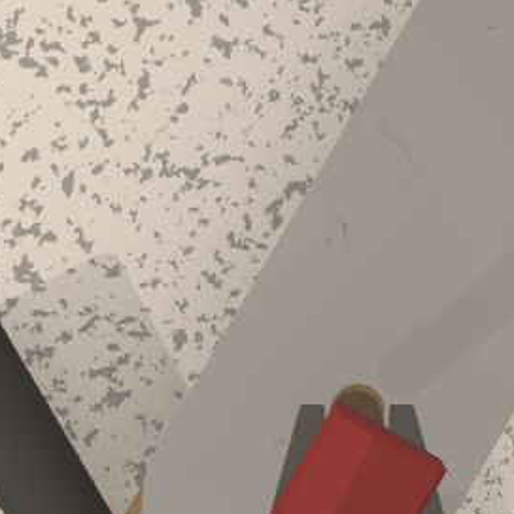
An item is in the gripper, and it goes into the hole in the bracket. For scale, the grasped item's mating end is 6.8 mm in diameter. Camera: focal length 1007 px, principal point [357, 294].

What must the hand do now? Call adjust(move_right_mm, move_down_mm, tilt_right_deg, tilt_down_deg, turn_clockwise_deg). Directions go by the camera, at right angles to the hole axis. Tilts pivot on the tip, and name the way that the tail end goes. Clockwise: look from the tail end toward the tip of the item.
adjust(0.3, 0.0, 0, 0, 0)
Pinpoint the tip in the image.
[355, 416]
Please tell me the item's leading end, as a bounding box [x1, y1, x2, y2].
[330, 390, 380, 441]
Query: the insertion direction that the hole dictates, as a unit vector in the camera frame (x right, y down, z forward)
[0.00, 0.02, 1.00]
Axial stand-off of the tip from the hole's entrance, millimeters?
Hard to tell when looking along the axis: roughly 0 to 13 mm. A side view would help.
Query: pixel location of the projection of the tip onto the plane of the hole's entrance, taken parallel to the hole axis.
[355, 411]
